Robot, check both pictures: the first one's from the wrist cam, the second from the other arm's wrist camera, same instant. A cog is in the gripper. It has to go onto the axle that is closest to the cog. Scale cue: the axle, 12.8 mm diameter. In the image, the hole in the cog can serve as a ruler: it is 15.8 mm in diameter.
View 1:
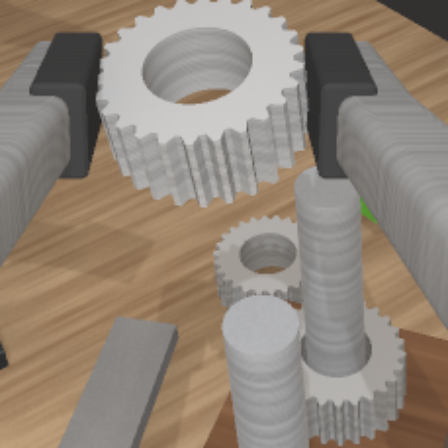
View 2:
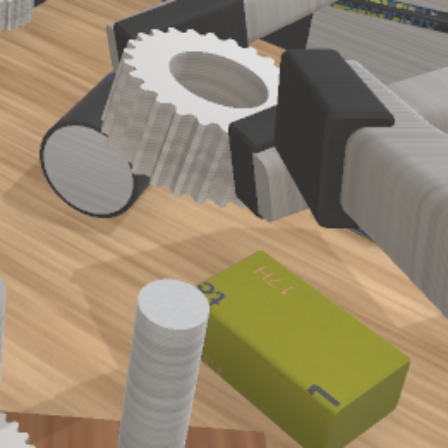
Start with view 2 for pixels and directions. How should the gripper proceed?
Tilt the cog's upper end 10 degrees left and 4 degrees closer to the camera, pivoting on its bottom. Shift the cog 0.6 cm farther from the camera. Then guide it straight on.
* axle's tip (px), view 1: (260, 324)
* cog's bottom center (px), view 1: (210, 126)
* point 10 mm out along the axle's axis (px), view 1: (255, 280)
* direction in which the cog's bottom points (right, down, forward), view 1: [0.15, 0.75, 0.64]
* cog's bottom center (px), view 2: (192, 146)
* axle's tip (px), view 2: (173, 303)
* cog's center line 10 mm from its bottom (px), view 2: (212, 94)
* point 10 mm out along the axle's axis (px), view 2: (180, 261)
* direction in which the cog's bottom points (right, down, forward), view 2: [-0.23, 0.85, 0.47]
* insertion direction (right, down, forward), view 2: [-0.05, 0.86, 0.50]
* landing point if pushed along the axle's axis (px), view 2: (164, 325)
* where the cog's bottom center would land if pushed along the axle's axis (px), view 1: (233, 307)
